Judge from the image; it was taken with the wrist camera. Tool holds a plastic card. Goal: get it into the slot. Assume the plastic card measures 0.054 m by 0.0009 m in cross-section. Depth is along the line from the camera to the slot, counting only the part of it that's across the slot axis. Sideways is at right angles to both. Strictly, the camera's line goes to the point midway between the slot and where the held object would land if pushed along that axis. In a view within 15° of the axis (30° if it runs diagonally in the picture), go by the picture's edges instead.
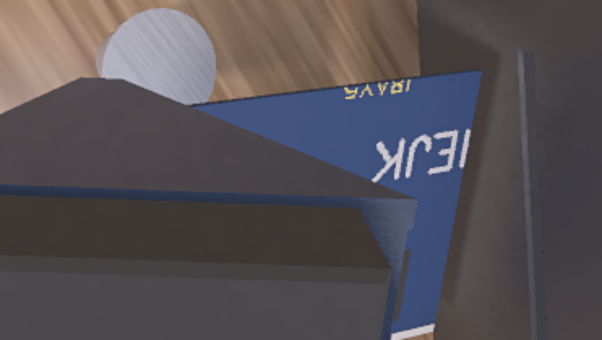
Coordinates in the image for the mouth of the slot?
[533, 210]

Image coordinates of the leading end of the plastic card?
[455, 206]

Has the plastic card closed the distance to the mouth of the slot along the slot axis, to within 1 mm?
no

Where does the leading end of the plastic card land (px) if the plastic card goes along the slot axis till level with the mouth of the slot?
[492, 198]

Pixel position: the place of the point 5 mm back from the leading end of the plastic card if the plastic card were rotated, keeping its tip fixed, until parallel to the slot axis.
[433, 210]

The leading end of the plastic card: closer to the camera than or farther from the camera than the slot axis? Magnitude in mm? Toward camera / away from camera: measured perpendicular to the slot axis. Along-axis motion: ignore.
farther, 8.4 mm

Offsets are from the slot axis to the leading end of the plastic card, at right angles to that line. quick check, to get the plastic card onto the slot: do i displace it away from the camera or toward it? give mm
toward the camera, 8.4 mm

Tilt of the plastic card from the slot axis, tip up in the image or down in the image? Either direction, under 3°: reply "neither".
neither

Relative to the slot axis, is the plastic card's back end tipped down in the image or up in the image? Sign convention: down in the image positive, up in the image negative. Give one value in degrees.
0

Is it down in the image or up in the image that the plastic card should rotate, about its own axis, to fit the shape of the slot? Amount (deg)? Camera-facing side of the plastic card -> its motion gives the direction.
up, 17°
